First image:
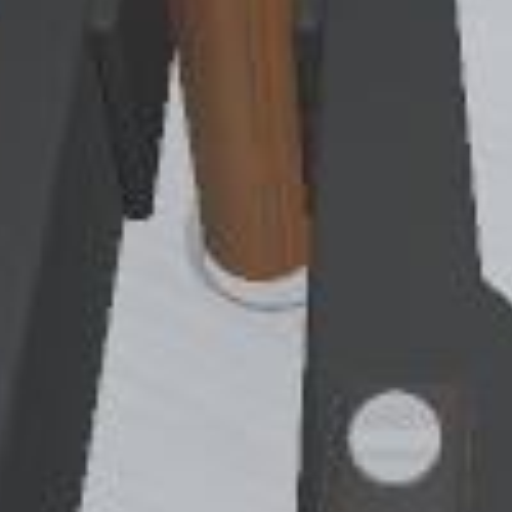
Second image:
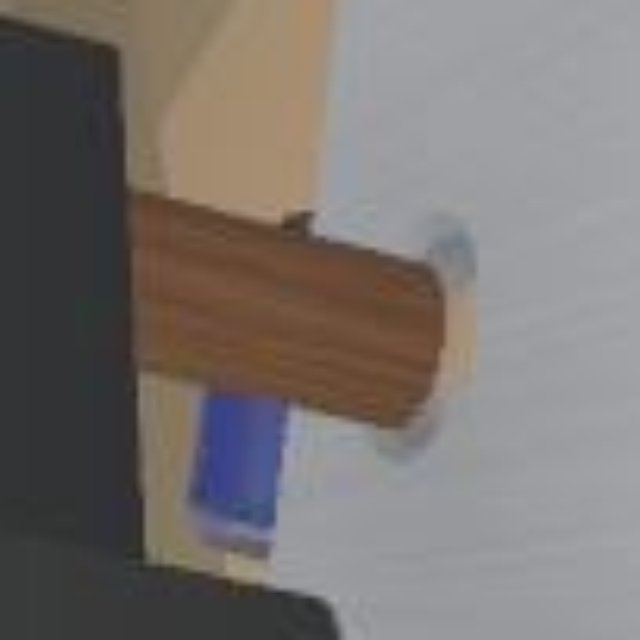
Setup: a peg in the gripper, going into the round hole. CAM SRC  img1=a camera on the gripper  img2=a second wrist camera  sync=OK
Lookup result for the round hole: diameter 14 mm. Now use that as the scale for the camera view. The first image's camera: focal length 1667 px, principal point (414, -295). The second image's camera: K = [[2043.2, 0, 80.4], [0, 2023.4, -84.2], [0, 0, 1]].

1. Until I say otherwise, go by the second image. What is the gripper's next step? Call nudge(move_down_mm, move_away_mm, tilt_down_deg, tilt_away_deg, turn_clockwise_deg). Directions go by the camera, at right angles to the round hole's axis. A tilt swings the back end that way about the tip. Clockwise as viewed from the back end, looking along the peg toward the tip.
nudge(-0.8, -0.8, 0, 0, 0)
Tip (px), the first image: (264, 225)
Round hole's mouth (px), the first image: (277, 225)
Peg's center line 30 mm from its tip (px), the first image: (242, 10)
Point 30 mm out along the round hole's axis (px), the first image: (257, 9)
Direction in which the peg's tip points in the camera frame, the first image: [0.00, 0.76, 0.65]
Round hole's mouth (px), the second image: (415, 334)
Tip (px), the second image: (405, 345)
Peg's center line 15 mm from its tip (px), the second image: (194, 293)
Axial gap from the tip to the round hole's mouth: 0 mm
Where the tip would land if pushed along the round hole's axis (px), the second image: (407, 345)
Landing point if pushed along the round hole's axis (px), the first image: (265, 226)
